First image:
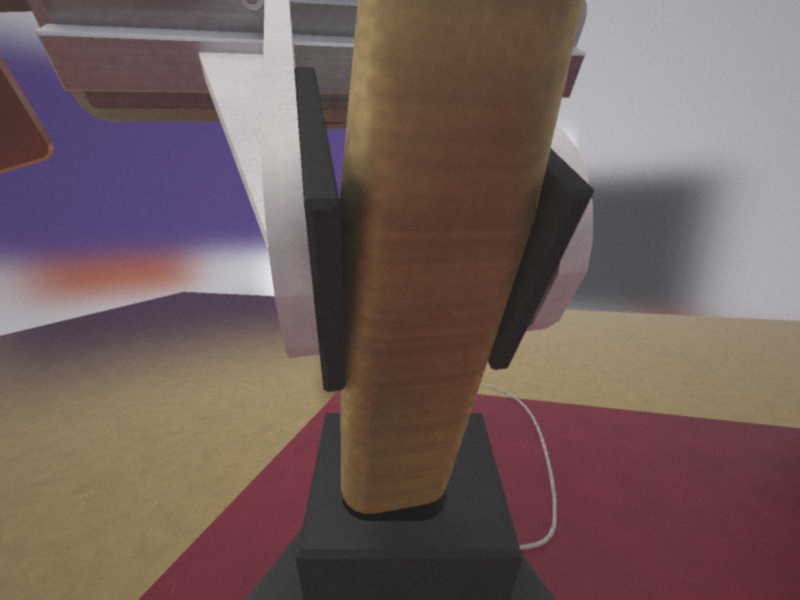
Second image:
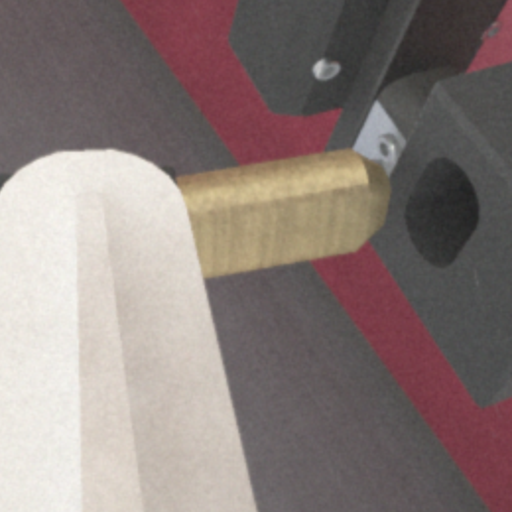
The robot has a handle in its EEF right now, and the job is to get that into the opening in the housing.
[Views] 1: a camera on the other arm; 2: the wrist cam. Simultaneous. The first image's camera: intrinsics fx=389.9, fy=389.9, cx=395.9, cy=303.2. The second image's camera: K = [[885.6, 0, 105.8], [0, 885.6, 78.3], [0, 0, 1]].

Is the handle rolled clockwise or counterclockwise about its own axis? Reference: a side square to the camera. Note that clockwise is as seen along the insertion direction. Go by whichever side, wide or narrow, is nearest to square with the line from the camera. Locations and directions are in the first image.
counterclockwise
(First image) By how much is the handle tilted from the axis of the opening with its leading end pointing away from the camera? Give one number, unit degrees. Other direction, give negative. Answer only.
9
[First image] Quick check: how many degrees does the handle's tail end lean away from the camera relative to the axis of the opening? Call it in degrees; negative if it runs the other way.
-9
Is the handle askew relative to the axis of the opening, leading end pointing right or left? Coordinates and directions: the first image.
left
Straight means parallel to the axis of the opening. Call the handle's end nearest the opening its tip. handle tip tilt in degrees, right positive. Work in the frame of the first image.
-4
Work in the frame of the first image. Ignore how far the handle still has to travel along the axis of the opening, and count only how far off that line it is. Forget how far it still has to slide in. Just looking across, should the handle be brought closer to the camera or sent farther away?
farther away
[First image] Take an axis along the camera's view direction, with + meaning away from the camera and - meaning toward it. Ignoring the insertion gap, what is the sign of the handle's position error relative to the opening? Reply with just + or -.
-
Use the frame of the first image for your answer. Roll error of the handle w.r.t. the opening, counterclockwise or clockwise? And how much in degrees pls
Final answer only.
counterclockwise, 12 degrees
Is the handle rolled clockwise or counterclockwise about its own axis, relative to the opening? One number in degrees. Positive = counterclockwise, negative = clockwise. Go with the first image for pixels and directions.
12
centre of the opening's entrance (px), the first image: x=394, y=491
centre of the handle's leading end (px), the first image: x=393, y=493
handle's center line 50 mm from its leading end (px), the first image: x=443, y=177
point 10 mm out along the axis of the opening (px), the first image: x=394, y=451
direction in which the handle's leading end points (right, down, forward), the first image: [-0.08, 0.79, 0.61]
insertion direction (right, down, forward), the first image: [-0.01, 0.88, 0.48]
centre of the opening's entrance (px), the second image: x=439, y=213
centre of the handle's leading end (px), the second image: x=379, y=195
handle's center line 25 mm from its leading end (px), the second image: x=200, y=226
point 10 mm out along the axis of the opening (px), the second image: x=376, y=233
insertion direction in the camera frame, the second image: [0.93, -0.22, 0.29]
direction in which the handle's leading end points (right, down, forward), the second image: [0.98, -0.15, 0.13]
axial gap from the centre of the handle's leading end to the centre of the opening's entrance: 6.5 mm
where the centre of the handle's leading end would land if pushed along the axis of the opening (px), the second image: x=419, y=183
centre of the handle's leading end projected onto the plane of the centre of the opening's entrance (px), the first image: x=392, y=519
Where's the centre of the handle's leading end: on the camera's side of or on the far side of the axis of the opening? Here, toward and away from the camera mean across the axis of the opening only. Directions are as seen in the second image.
far side
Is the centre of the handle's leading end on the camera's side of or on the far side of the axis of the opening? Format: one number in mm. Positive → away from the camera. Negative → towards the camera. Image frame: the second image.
2.0
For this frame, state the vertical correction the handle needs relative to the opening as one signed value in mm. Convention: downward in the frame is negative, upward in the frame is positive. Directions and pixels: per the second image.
-4.6 mm
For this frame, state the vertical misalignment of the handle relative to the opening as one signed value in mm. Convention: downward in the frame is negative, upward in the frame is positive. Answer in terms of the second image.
+4.6 mm
